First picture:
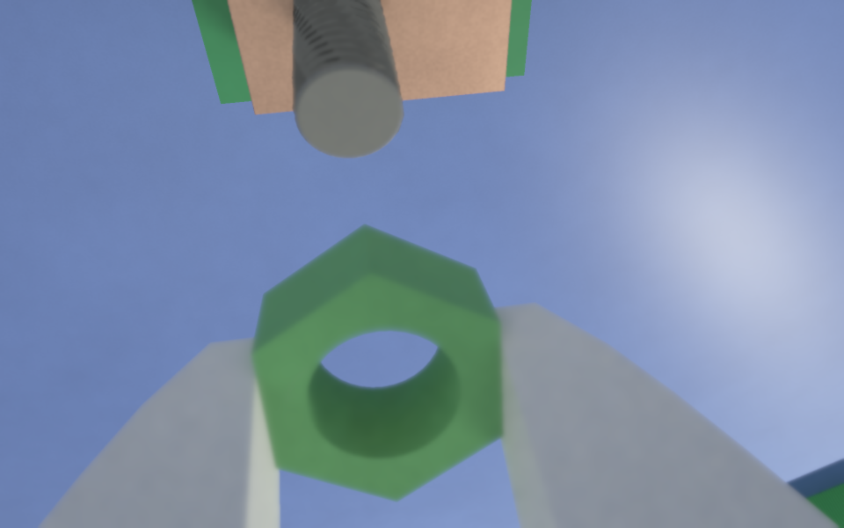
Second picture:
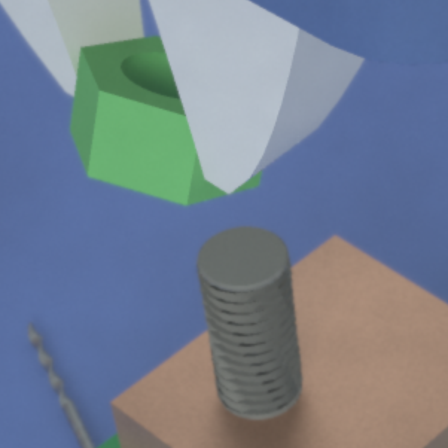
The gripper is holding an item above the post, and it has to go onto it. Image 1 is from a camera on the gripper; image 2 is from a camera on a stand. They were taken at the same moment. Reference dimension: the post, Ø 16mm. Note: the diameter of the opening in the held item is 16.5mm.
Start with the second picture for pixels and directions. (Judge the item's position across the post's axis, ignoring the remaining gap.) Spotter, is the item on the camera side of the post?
Yes

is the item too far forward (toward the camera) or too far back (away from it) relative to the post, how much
too far forward, 8.1 mm

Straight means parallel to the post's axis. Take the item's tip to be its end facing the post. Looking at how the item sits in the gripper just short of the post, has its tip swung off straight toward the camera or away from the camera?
Its tip has swung 13° toward the camera.

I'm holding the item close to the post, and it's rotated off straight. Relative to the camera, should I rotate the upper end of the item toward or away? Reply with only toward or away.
toward

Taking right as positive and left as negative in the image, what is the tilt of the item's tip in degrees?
-17°

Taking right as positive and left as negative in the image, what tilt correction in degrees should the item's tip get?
17°

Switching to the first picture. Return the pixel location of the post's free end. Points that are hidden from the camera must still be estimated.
(349, 116)

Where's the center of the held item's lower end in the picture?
(377, 332)

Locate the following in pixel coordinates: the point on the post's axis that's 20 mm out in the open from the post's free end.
(359, 208)

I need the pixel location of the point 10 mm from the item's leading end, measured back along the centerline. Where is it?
(382, 378)

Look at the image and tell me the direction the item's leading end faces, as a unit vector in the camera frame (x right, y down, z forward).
[-0.12, -0.41, 0.90]

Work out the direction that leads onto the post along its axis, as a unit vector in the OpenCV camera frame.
[-0.14, -0.71, 0.69]

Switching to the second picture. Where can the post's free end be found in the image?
(242, 255)

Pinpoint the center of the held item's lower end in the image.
(164, 159)

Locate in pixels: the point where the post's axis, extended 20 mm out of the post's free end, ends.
(230, 163)

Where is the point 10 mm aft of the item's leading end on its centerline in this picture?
(174, 98)

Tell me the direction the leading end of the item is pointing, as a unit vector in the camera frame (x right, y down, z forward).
[-0.25, 0.83, 0.51]

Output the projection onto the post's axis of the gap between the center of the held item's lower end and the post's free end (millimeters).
29.1 mm

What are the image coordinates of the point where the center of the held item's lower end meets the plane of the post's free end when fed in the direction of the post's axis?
(187, 297)

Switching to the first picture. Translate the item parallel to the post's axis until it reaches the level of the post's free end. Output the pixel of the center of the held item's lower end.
(360, 185)

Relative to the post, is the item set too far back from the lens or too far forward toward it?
Too far back from the lens, 12.8 mm.

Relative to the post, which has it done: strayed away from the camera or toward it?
away

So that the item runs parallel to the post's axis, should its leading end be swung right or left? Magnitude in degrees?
0°
